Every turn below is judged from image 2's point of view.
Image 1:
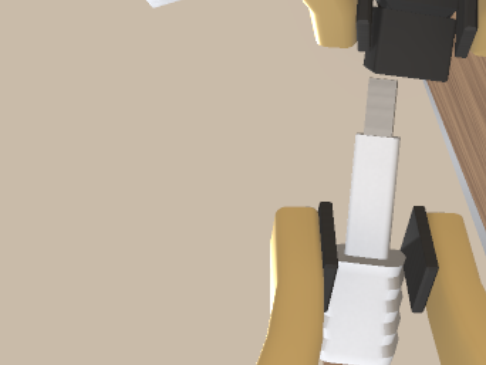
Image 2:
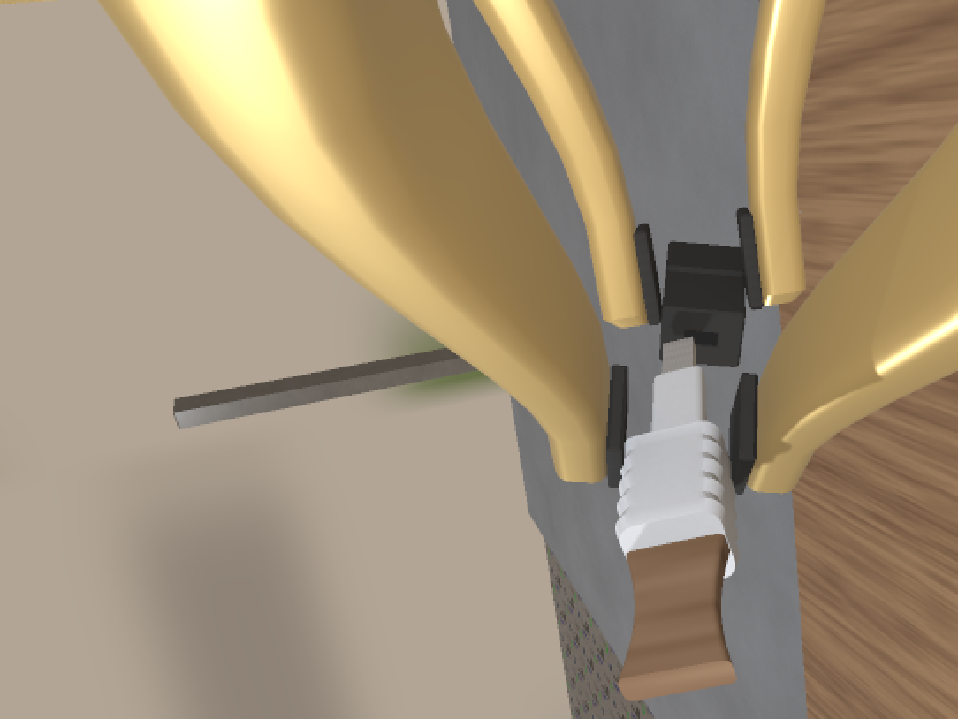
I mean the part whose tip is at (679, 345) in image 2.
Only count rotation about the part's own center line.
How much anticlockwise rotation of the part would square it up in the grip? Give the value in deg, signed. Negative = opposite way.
-19
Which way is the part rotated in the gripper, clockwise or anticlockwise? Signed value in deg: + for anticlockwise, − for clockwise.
19
